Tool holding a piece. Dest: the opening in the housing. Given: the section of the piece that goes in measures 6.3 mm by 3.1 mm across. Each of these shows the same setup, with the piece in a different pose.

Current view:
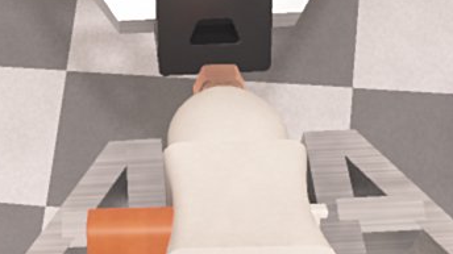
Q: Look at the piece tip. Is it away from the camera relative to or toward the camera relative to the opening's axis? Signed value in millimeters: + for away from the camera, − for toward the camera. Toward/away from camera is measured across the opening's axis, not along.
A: 1

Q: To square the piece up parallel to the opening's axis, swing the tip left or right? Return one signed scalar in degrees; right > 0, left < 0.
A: -3

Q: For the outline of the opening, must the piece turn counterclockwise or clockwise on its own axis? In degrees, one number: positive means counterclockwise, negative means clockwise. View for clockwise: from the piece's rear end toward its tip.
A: 0

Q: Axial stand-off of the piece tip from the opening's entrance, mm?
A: 10 mm

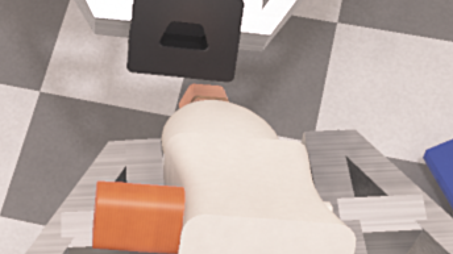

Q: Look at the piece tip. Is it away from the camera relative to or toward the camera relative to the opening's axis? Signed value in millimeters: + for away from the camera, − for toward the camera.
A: 4

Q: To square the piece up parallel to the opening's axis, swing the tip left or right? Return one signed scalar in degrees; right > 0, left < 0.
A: 3

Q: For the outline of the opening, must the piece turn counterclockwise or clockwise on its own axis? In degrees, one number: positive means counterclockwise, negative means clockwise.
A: 0

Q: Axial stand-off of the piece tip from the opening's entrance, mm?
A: 15 mm

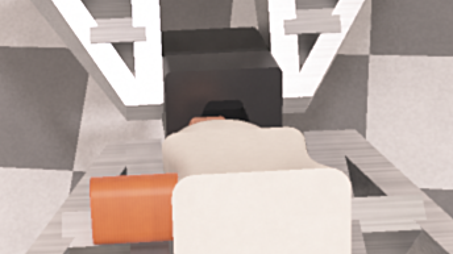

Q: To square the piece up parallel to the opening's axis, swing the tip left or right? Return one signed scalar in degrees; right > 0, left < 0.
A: 3

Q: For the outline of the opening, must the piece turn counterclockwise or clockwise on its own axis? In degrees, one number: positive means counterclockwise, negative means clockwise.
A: 0

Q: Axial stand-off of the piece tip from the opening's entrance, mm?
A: 4 mm

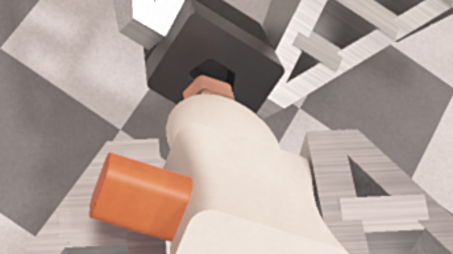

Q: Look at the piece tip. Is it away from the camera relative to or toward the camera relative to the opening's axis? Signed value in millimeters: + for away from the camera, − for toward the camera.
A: -2

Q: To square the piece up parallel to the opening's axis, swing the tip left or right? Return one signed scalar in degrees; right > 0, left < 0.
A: -1

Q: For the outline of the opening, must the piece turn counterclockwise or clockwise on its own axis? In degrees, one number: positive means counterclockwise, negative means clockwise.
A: -12

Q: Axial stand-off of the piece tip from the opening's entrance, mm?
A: 10 mm

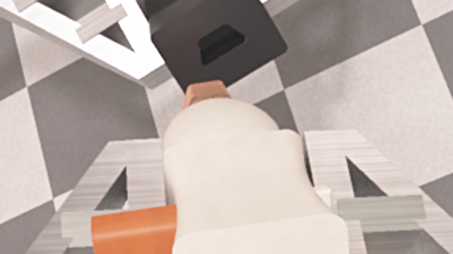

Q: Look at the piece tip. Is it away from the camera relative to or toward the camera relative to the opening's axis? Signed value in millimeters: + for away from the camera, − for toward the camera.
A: 2

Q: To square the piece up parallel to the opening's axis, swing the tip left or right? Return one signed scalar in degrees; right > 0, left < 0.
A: 1

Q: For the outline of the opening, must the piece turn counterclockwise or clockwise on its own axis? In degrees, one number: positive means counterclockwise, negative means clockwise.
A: 24

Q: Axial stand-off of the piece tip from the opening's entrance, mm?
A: 11 mm
